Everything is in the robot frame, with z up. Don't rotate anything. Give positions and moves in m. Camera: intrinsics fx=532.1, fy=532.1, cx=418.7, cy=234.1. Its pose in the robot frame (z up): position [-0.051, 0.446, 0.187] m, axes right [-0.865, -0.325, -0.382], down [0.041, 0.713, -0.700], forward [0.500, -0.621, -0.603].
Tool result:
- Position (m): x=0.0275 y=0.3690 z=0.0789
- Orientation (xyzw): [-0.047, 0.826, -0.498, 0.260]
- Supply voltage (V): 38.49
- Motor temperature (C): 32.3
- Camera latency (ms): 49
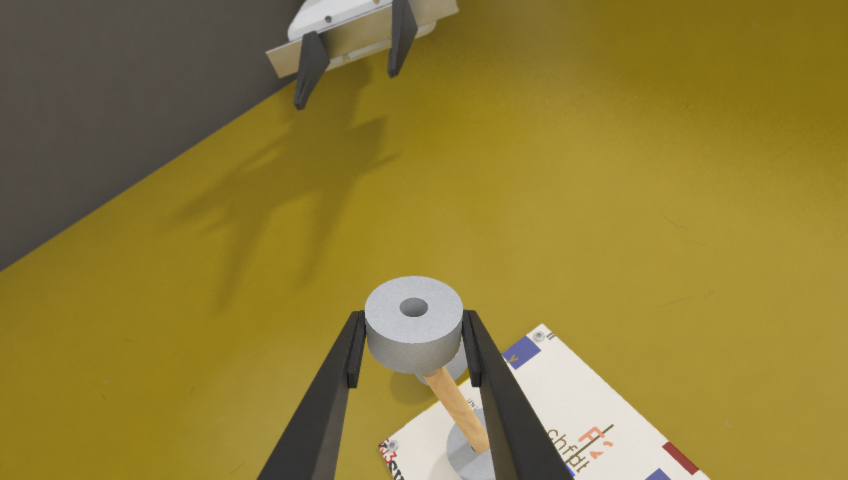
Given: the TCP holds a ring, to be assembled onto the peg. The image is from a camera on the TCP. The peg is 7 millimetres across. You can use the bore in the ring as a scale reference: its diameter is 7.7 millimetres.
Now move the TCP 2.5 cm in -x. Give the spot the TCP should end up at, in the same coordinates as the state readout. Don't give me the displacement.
x=0.0025 y=0.3690 z=0.0789
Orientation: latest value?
[-0.047, 0.826, -0.498, 0.260]
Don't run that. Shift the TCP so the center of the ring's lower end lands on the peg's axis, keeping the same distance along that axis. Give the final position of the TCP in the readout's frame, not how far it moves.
x=0.0282 y=0.3692 z=0.0789
